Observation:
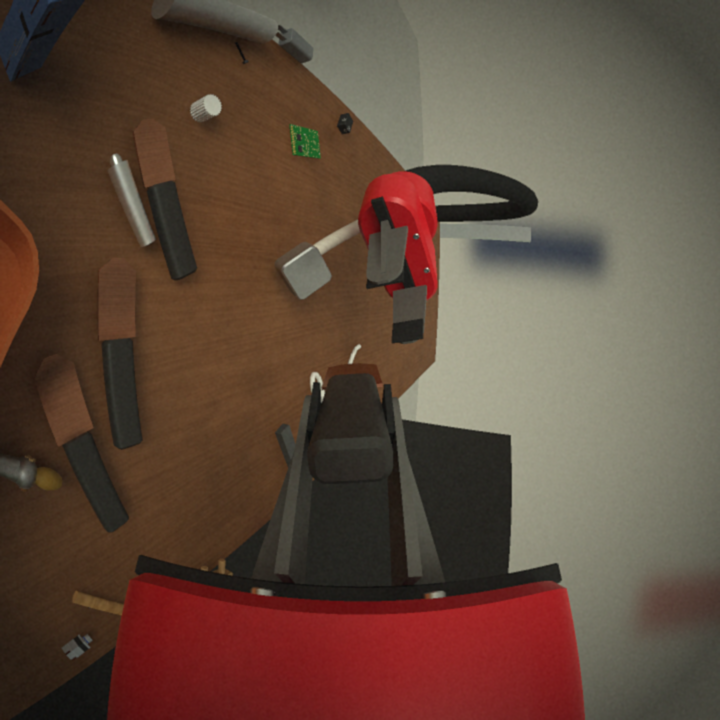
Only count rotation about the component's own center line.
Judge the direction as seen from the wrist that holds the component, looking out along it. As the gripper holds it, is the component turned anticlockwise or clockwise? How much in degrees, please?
Anticlockwise, 5 degrees
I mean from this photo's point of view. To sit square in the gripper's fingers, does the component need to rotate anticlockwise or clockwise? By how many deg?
Clockwise, 5 degrees
